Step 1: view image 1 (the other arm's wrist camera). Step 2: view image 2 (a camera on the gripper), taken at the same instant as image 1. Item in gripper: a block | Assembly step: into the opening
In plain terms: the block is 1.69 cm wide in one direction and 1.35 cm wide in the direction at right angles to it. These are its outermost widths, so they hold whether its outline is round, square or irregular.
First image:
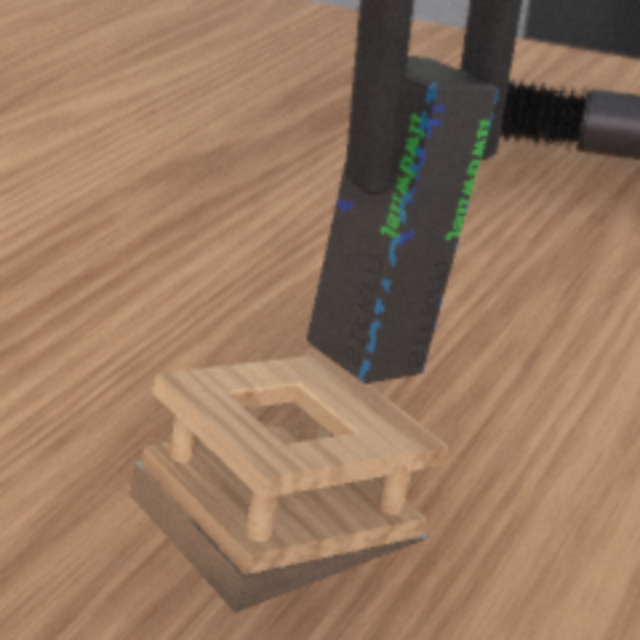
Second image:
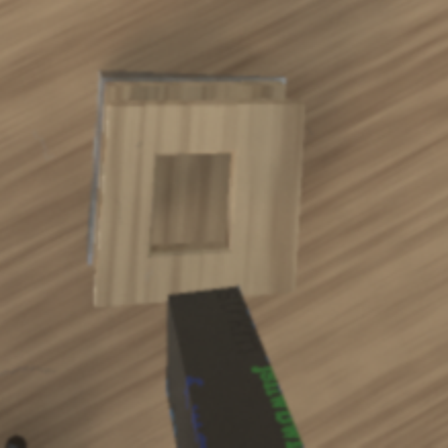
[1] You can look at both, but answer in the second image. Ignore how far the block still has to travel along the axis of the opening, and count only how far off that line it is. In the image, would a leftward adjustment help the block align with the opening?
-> No
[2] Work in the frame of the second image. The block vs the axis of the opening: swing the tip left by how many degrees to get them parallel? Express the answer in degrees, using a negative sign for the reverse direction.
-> 0.0
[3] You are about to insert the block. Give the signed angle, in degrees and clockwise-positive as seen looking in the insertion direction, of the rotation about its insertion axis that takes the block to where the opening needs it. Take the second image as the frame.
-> +3.0°
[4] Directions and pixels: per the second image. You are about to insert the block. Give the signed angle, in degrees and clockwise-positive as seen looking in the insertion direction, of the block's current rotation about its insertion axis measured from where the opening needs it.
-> -3.0°
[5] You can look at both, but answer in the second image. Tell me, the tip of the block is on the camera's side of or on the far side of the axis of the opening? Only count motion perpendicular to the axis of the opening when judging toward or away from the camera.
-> far side
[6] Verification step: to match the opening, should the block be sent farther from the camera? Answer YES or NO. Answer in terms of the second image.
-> NO
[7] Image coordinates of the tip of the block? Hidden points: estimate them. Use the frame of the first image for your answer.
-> (363, 360)
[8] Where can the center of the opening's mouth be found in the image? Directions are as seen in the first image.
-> (291, 411)
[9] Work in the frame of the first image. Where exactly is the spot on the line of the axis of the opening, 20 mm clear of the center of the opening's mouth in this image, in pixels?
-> (312, 317)
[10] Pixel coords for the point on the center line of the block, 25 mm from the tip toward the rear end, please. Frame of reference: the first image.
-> (395, 228)
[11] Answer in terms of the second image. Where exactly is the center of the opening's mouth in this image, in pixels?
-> (193, 202)
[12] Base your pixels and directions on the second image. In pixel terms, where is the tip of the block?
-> (202, 334)
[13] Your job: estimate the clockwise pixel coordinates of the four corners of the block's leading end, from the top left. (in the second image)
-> (171, 296), (233, 288), (233, 372), (169, 381)
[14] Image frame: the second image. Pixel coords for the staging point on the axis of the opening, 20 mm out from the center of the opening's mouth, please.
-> (209, 244)
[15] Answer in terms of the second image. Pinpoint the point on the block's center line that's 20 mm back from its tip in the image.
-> (221, 402)
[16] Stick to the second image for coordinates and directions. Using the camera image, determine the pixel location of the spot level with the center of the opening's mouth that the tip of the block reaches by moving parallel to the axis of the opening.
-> (188, 283)
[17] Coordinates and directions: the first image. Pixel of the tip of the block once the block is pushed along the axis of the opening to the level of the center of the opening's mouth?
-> (340, 453)
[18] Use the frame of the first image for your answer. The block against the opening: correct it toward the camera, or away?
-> away
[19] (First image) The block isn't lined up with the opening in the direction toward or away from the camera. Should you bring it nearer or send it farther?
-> Farther
